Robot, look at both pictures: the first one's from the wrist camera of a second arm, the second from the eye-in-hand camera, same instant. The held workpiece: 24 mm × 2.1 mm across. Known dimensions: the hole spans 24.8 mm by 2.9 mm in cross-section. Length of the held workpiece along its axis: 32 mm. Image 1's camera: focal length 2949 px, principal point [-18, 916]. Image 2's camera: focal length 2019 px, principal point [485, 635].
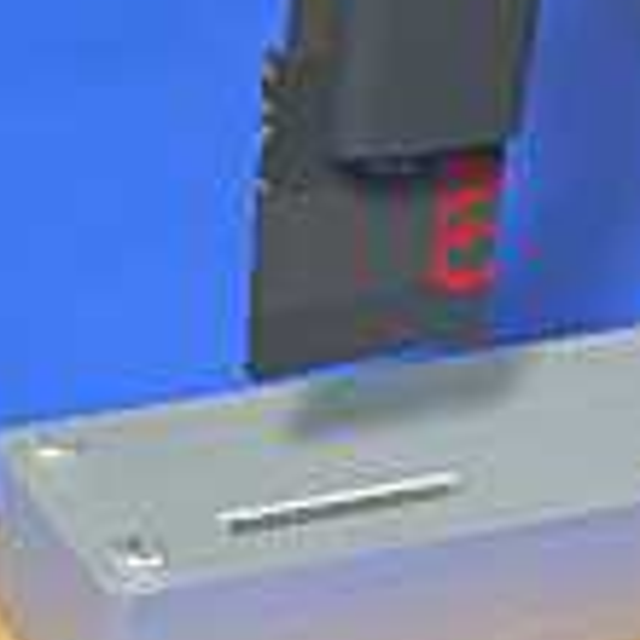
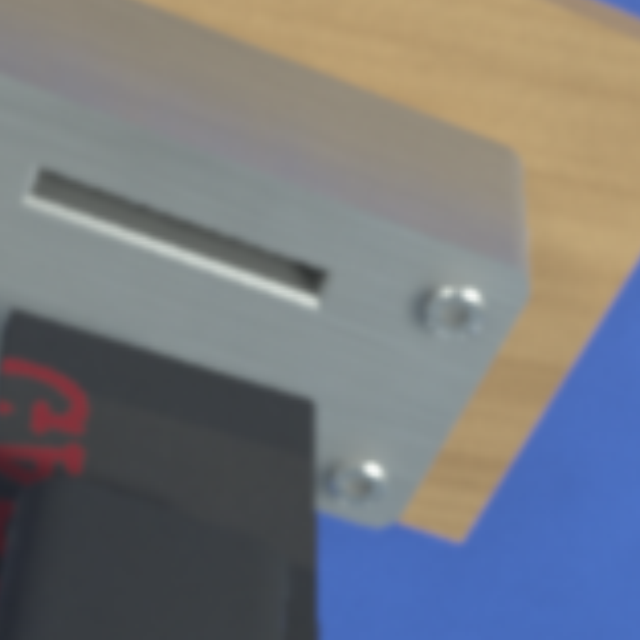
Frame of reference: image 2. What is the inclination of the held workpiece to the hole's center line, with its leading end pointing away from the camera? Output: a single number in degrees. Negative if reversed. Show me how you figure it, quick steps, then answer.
If it were straight, the held workpiece would be seen about 39° from end-on
It's seen about 39° from end-on
Its back end leans 39 - 39 = 0°
Answer: 0
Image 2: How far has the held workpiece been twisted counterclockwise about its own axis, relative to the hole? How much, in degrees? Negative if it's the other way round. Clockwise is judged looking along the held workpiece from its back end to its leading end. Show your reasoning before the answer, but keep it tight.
Across its leading end, its midline runs from [8, 315] to [309, 407]
Matched to the hole, that would run from [8, 315] to [309, 407]
So it's rolled about 0°
Answer: 0
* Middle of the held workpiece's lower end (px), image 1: [365, 355]
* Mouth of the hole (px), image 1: [345, 504]
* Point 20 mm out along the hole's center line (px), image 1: [370, 320]
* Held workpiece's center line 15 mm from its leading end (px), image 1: [378, 210]
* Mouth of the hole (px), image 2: [180, 238]
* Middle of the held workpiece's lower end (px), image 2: [163, 363]
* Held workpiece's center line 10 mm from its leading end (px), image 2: [157, 450]
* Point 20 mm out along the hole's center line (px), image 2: [158, 393]
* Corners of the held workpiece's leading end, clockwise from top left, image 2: [11, 305], [314, 398], [304, 417], [4, 326]
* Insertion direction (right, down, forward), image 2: [-0.02, -0.72, 0.70]
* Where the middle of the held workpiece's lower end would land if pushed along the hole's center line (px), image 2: [180, 238]
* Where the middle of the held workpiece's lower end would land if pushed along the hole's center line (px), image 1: [345, 504]
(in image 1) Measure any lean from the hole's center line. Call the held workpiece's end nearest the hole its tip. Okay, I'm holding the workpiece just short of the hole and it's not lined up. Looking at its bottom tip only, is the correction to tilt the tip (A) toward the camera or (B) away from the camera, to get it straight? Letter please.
A
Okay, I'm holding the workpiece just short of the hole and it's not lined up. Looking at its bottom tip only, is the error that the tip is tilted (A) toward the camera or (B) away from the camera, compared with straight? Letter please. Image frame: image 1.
B
